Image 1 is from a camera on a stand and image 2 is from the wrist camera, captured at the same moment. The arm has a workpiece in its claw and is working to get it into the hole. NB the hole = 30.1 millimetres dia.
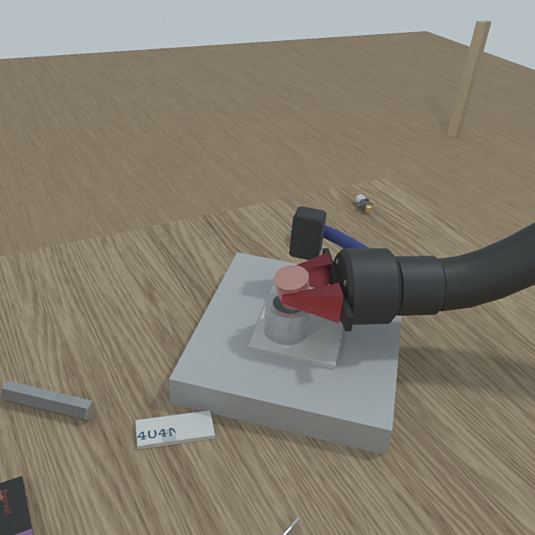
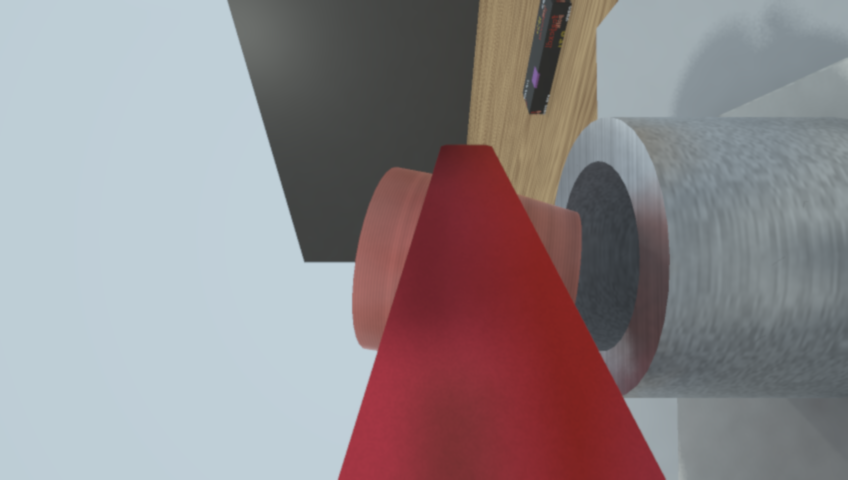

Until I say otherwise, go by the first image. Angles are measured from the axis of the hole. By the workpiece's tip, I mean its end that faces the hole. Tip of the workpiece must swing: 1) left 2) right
1

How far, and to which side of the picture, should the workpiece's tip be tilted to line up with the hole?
10° to the left

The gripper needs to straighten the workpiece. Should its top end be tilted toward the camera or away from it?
away
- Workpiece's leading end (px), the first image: (294, 300)
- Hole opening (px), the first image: (288, 303)
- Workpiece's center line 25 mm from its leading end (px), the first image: (291, 281)
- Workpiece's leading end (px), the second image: (563, 287)
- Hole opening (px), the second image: (592, 255)
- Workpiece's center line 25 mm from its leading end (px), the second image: (413, 262)
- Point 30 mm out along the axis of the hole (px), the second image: (406, 255)
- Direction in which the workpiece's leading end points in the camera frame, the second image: [0.97, 0.15, -0.20]
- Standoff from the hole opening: 4.8 mm
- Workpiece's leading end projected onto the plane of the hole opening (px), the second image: (593, 287)
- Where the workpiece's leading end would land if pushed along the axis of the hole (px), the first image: (294, 304)

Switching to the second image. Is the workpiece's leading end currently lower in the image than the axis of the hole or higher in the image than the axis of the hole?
Lower

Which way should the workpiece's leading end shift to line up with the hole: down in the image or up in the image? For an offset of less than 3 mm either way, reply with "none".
Up
